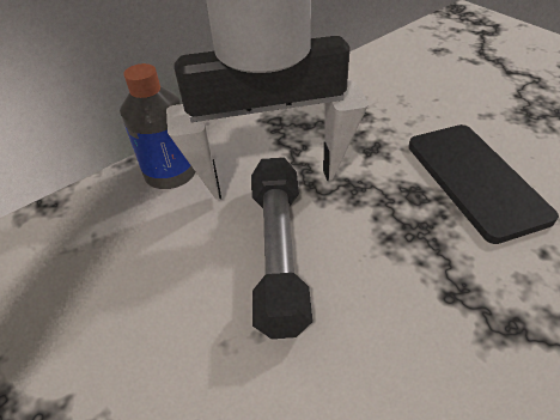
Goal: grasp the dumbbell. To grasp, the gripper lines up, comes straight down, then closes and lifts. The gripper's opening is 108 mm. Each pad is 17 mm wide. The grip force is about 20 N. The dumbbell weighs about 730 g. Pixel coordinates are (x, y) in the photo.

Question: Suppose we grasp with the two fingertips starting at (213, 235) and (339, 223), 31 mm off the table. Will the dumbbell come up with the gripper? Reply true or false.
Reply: false
